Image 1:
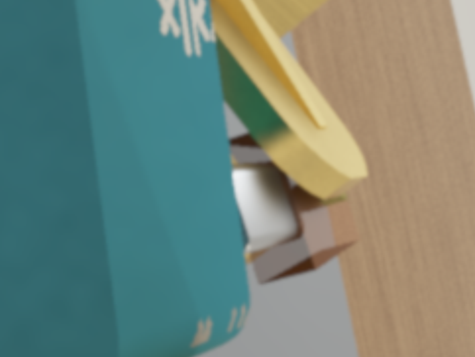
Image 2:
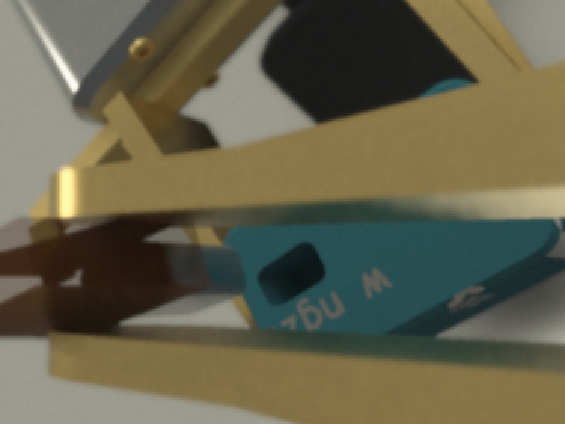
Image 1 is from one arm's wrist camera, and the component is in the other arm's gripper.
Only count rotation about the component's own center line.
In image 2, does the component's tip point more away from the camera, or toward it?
Away
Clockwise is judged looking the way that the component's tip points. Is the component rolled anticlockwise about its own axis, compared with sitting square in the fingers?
Yes
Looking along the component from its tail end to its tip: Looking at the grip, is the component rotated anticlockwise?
Yes
